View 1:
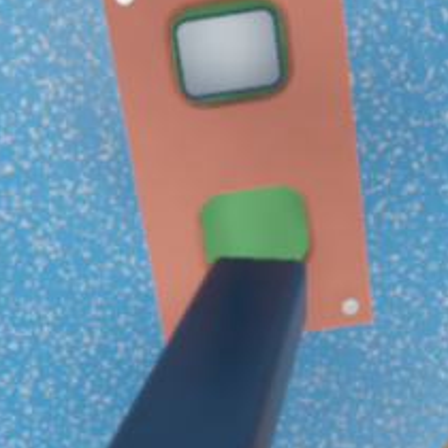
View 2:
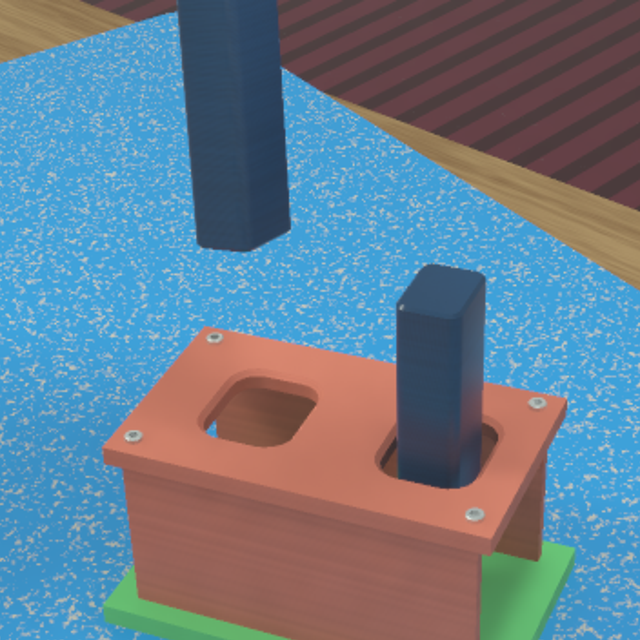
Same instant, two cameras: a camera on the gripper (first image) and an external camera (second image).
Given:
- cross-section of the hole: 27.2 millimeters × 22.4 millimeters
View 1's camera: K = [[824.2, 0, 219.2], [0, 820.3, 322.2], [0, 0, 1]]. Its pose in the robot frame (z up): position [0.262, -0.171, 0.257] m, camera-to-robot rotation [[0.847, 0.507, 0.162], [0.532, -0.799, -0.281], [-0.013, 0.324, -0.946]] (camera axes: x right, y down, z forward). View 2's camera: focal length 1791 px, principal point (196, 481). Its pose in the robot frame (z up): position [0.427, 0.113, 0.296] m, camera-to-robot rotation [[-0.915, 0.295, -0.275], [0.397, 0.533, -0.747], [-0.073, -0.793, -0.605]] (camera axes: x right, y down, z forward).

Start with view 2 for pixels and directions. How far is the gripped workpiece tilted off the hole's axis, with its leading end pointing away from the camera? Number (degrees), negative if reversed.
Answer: -14

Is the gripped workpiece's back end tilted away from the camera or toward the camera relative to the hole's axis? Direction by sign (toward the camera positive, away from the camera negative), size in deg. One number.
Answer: -14

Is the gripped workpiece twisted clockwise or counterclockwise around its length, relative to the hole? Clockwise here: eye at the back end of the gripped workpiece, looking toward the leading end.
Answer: clockwise

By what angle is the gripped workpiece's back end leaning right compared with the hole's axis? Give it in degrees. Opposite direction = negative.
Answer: 0

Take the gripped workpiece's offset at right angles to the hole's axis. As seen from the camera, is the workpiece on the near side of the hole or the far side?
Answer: far

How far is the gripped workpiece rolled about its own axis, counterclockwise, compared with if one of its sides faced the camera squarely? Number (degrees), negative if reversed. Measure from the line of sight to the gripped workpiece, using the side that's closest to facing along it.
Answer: -34

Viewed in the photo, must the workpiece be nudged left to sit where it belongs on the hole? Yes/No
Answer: No
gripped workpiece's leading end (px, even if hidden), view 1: (259, 290)
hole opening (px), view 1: (254, 233)
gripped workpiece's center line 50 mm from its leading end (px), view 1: (203, 428)
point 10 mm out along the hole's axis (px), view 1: (255, 242)
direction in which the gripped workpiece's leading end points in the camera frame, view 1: [0.21, -0.45, 0.87]
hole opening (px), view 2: (261, 406)
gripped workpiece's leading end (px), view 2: (244, 239)
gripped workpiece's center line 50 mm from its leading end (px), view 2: (227, 8)
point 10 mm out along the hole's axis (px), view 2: (258, 371)
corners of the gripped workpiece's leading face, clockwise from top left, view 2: (196, 247), (241, 226), (291, 230), (247, 253)
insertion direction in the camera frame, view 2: [0.07, 0.79, 0.60]
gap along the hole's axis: 44.7 mm
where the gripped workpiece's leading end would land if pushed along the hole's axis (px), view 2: (255, 404)
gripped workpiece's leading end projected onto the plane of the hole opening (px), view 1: (253, 239)
